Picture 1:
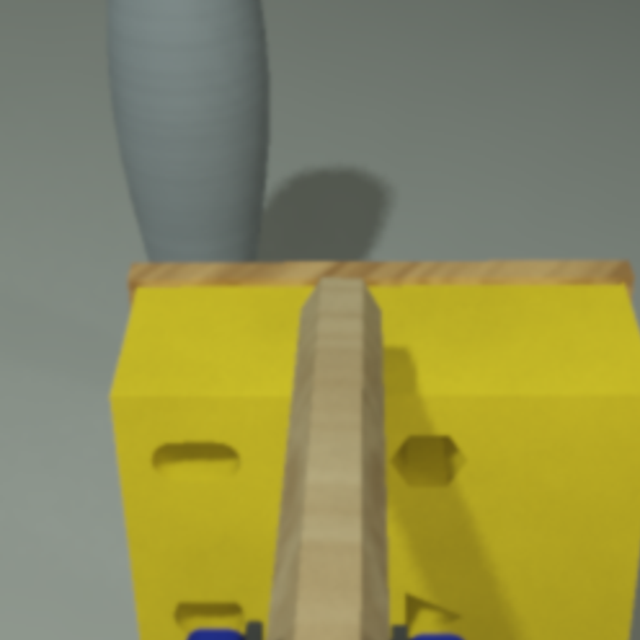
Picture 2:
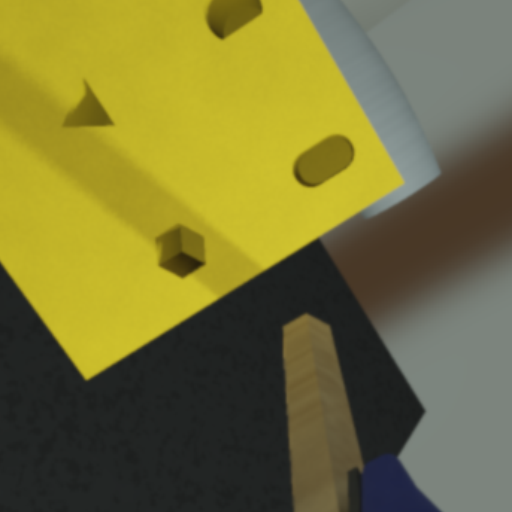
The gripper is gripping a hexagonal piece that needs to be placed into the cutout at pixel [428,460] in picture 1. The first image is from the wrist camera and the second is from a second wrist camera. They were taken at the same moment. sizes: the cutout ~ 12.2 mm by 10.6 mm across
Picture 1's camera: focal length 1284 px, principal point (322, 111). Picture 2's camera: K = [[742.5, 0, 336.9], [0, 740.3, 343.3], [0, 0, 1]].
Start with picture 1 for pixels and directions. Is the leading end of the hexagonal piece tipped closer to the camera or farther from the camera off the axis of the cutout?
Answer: Farther
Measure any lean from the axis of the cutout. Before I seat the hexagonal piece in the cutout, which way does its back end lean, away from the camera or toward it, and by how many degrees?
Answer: Toward the camera, by 9.1 degrees.
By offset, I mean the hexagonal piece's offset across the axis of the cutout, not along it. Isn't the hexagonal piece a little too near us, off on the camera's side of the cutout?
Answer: Yes
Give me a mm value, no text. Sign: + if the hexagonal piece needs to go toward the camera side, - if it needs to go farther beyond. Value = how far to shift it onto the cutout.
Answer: -31
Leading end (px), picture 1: (341, 308)
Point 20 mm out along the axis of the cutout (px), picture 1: (436, 559)
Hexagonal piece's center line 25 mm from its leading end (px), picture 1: (337, 400)
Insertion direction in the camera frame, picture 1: [0.02, -0.46, 0.89]
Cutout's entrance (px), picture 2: (180, 251)
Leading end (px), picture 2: (306, 338)
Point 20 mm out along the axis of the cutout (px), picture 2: (159, 263)
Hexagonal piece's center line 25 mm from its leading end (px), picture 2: (313, 384)
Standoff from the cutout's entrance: 2 mm
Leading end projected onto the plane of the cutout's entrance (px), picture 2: (306, 336)
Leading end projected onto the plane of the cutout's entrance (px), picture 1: (341, 301)
